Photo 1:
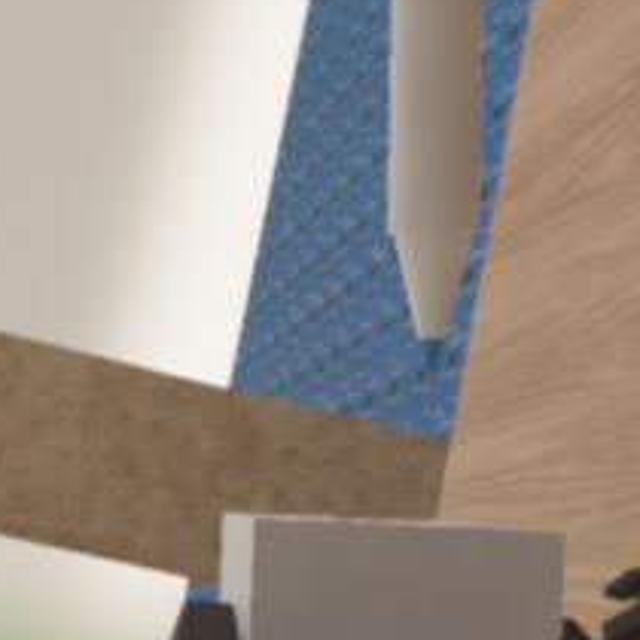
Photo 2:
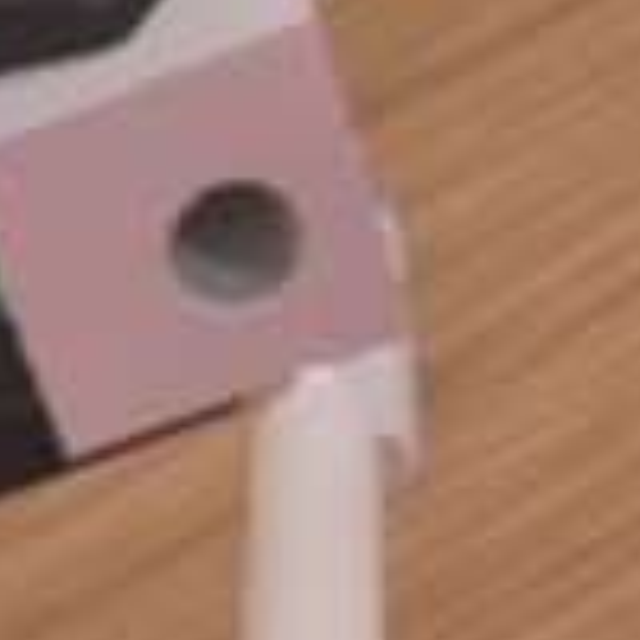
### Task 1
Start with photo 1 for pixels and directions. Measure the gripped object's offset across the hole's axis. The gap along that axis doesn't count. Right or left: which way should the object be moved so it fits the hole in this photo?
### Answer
left
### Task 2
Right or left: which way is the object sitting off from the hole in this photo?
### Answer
right
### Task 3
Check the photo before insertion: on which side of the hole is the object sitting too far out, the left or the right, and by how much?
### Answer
The right, 3.6 mm
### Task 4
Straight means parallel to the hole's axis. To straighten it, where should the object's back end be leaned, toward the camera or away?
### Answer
It should be leaned away from the camera.
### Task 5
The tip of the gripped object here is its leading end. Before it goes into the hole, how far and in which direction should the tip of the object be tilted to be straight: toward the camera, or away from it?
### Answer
6° toward the camera
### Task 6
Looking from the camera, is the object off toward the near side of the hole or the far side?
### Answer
Far side
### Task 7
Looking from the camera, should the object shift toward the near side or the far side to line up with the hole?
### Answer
Near side
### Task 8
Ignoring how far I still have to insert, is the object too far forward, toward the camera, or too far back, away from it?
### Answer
It's too far back.
